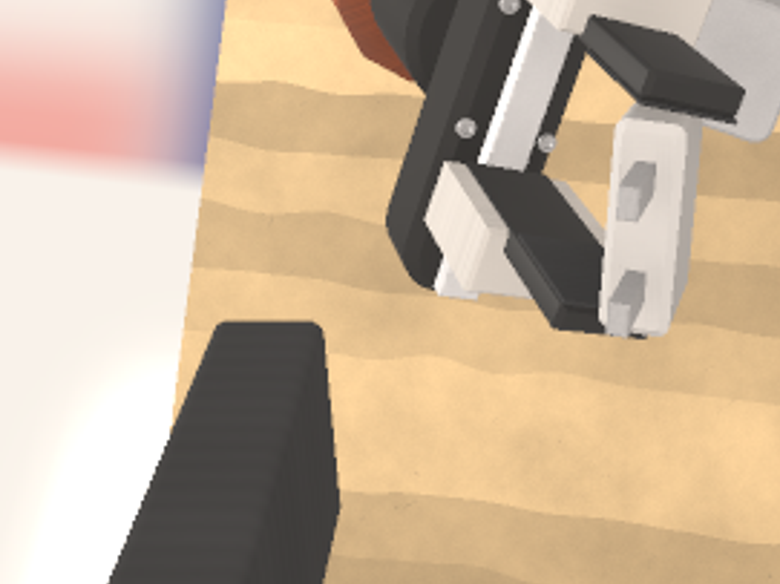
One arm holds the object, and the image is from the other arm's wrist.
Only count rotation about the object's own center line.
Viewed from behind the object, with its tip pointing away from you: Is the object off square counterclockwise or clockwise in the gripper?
clockwise
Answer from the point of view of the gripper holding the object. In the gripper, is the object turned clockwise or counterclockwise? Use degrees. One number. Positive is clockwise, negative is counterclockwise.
15.4
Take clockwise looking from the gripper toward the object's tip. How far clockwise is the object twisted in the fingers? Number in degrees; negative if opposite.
15.4
